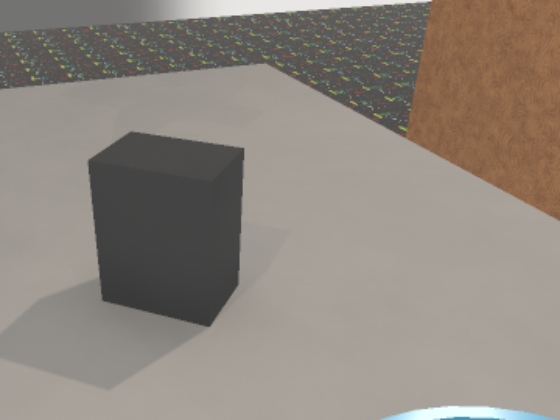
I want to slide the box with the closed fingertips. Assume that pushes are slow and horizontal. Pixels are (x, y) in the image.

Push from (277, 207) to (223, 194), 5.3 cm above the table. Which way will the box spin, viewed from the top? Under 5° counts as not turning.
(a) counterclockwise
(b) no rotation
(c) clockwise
a
